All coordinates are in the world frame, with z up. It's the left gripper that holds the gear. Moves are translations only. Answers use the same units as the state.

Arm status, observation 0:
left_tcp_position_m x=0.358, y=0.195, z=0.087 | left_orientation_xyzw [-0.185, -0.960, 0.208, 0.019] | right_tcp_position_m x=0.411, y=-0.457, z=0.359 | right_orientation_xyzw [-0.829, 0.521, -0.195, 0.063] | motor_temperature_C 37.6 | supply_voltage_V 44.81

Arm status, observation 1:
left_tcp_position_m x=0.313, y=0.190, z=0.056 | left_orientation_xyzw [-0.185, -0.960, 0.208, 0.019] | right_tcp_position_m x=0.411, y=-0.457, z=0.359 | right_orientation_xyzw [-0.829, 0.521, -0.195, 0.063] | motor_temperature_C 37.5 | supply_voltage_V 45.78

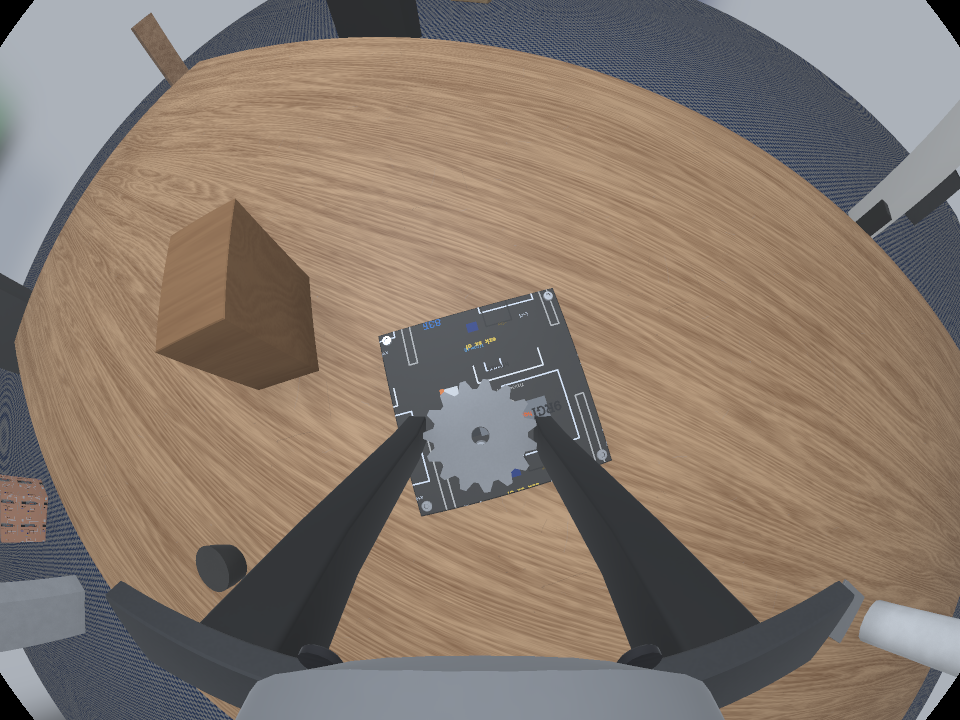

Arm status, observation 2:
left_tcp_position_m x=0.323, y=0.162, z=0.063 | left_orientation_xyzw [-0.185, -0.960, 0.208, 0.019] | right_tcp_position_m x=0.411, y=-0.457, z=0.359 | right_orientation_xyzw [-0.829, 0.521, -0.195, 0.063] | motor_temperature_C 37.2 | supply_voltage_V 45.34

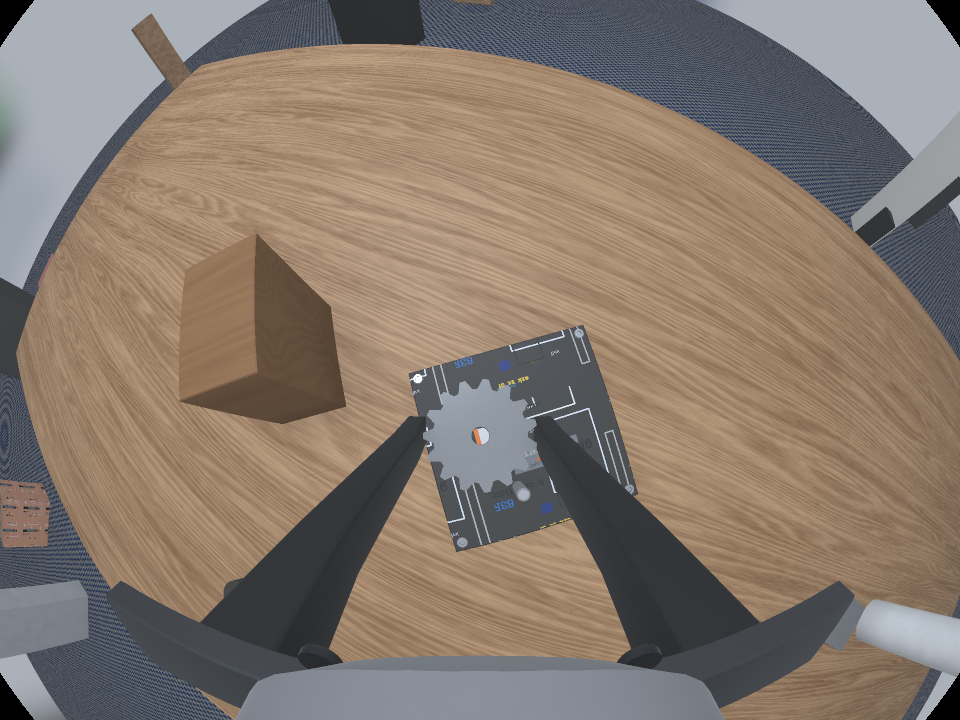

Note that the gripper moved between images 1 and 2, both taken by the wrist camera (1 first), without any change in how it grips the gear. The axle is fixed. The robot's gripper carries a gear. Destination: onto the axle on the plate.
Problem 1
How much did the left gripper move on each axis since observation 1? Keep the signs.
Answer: x=0.010, y=-0.028, z=0.007
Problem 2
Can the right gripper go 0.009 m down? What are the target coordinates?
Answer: x=0.411, y=-0.457, z=0.350
